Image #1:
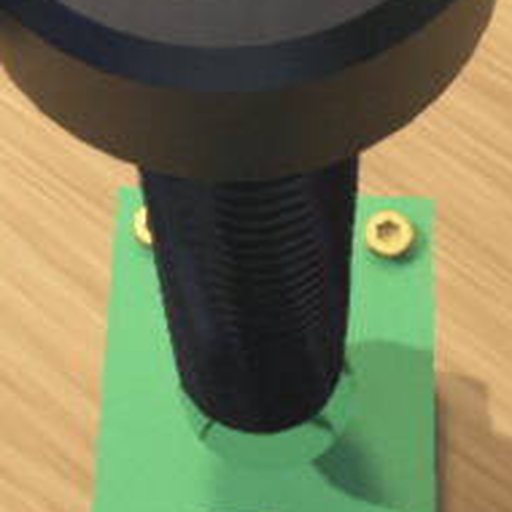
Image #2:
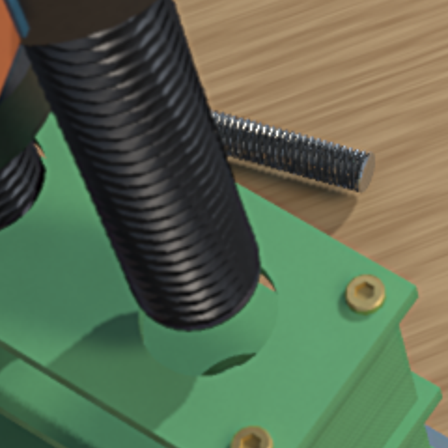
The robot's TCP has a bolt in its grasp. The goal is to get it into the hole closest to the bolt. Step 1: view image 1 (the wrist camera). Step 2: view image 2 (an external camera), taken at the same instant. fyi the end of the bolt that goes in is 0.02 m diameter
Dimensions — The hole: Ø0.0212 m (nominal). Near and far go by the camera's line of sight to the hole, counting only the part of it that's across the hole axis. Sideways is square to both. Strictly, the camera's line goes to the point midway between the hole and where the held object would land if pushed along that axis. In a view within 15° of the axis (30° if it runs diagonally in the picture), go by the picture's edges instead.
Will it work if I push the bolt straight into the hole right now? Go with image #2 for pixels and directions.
Yes. It's lined up and straight, so guide it straight in.
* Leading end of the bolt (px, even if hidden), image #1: (260, 353)
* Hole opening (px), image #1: (266, 382)
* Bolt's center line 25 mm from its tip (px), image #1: (255, 280)
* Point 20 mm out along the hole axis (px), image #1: (263, 330)
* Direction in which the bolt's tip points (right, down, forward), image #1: [0.09, 0.49, 0.86]
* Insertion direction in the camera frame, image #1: [0.09, 0.50, 0.86]
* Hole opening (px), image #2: (208, 312)
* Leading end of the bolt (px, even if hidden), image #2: (197, 274)
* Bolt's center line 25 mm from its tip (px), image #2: (166, 196)
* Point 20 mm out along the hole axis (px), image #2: (186, 253)
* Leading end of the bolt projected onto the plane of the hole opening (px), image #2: (210, 308)
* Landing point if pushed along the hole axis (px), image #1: (262, 383)
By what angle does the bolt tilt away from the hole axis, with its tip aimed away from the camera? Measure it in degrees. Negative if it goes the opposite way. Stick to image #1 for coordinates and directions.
0
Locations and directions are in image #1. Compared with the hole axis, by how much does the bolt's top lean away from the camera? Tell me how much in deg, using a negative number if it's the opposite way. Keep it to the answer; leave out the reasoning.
0
